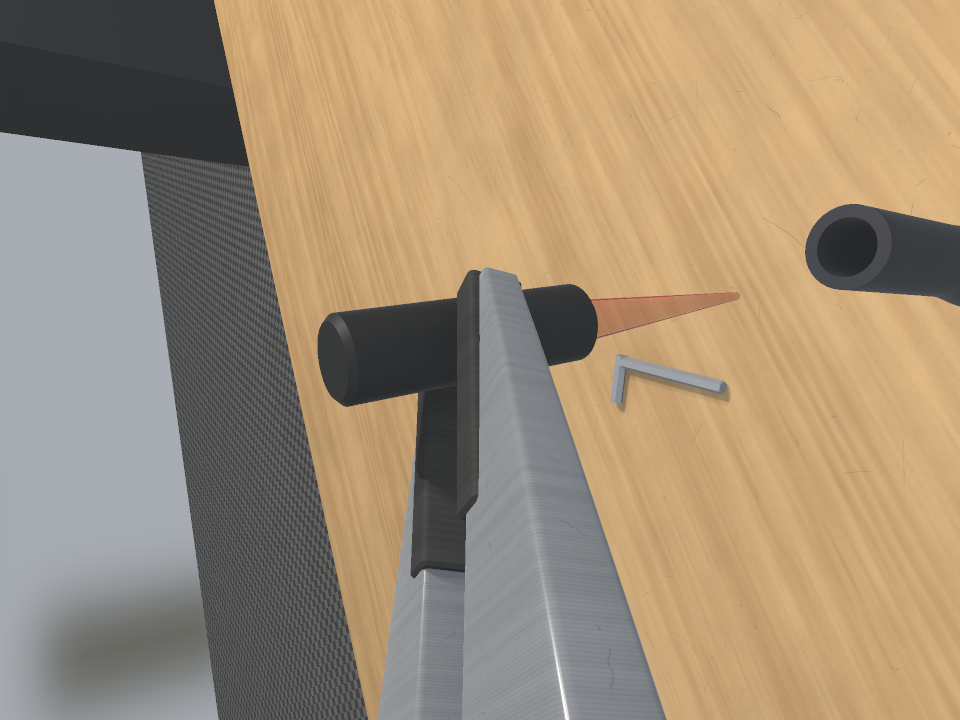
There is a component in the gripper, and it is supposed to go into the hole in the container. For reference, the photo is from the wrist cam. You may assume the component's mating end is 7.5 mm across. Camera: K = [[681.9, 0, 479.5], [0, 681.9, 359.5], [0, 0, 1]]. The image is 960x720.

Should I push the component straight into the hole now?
No. Tilt the component's back end 8.0° up in the image, pivoting on its leading end. Move the component 11.6 mm up in the image and 11.7 mm towards the camera. Then slide it straight in.
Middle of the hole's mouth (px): [846, 247]
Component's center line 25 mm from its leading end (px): [649, 309]
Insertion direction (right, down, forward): [0.82, -0.02, 0.58]
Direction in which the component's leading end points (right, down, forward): [0.84, -0.15, 0.53]
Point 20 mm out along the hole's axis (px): [790, 239]
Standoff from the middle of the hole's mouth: 16.3 mm
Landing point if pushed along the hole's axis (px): [782, 298]
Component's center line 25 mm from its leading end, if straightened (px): [654, 291]
